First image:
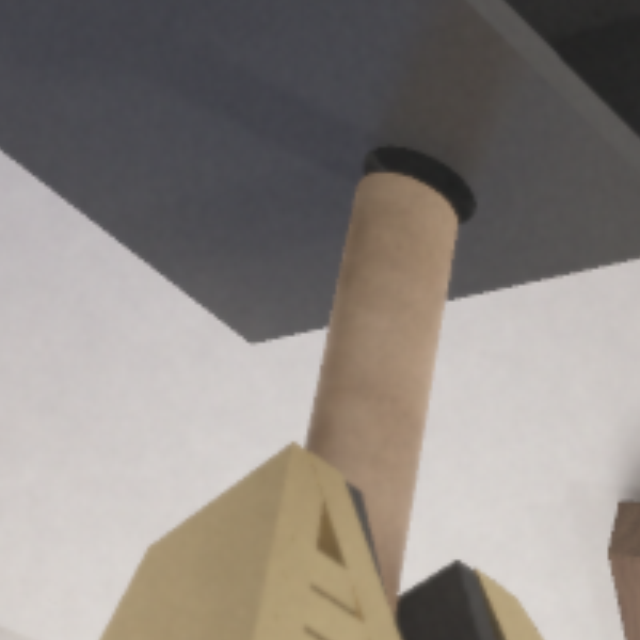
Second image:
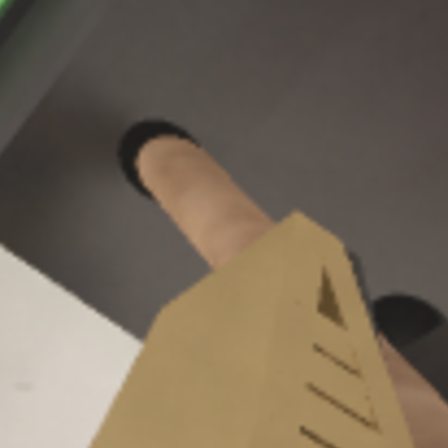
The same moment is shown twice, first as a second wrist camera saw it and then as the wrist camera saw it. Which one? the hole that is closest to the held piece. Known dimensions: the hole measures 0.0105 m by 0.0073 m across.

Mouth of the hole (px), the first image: (419, 186)
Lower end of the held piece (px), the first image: (406, 208)
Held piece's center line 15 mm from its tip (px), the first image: (378, 367)
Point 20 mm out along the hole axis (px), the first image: (351, 406)
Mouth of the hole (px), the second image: (164, 162)
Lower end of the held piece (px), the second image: (178, 172)
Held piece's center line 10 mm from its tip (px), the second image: (218, 217)
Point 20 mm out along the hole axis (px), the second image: (266, 230)
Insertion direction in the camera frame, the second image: [-0.26, -0.28, 0.92]
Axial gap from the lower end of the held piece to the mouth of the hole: 2.4 mm
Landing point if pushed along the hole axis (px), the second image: (168, 165)
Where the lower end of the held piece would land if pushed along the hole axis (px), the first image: (414, 183)
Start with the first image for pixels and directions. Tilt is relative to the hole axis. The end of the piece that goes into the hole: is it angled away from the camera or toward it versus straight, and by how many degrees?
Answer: Away from the camera, 6°
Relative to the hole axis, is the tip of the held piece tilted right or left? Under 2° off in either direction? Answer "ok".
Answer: Left
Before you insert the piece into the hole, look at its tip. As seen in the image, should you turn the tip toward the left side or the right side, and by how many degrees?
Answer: The right side, 5 degrees
